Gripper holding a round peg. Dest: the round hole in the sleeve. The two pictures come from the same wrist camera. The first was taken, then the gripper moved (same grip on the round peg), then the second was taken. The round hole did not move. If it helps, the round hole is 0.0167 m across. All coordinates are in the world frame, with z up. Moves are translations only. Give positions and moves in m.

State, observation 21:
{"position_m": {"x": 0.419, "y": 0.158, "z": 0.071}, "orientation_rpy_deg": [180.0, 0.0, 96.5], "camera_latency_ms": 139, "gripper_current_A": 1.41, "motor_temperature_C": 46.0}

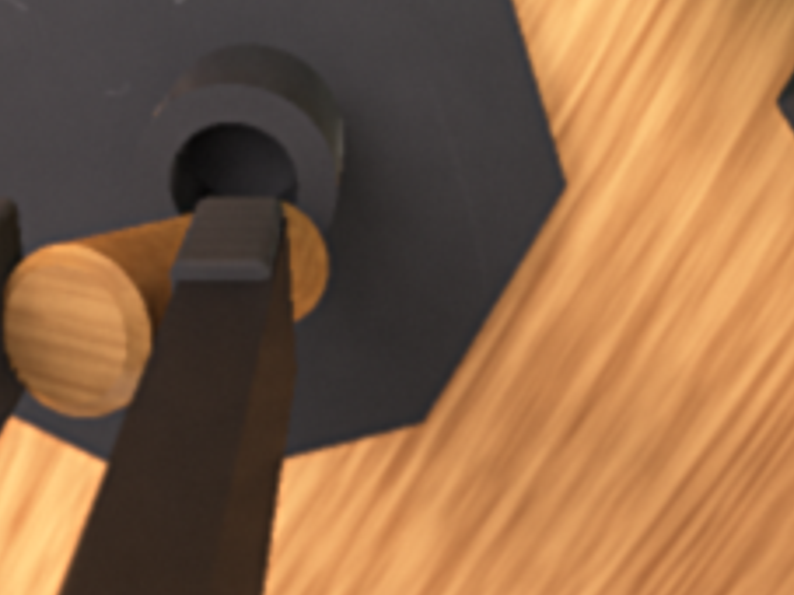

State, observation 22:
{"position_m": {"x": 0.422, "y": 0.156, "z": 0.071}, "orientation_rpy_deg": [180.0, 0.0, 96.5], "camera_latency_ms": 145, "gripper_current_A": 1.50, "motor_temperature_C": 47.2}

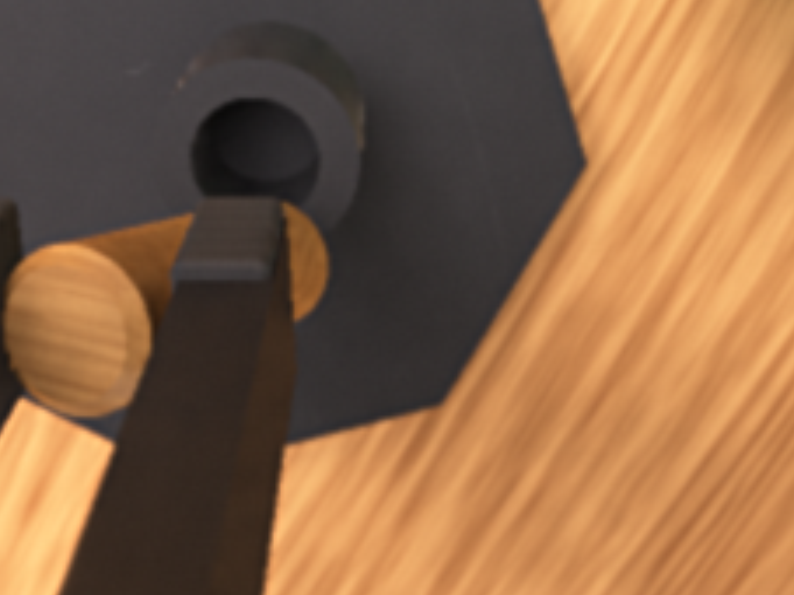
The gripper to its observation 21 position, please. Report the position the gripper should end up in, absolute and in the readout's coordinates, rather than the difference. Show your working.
Now at {"x": 0.422, "y": 0.156, "z": 0.071}
Move by {"x": -0.003, "y": 0.002, "z": 0.000}
x: 0.422 - 0.003 = 0.419
y: 0.156 + 0.002 = 0.158
z: 0.071 + 0.000 = 0.071
Answer: {"x": 0.419, "y": 0.158, "z": 0.071}
